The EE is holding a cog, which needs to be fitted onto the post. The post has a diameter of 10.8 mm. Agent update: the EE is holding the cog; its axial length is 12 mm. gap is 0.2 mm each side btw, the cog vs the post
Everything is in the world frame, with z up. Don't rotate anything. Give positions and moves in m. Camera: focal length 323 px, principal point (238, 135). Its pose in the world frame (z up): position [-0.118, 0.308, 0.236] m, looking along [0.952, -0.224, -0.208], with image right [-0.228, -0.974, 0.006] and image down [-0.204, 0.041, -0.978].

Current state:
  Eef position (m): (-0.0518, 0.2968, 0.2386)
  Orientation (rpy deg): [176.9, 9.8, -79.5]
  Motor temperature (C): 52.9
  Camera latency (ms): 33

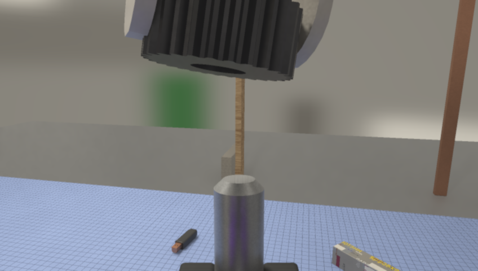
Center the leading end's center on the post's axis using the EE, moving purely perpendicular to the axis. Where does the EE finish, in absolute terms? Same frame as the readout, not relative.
(-0.0516, 0.2926, 0.2385)
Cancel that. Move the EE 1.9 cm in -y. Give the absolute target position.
(-0.0518, 0.2778, 0.2386)
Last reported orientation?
[176.9, 9.8, -79.5]
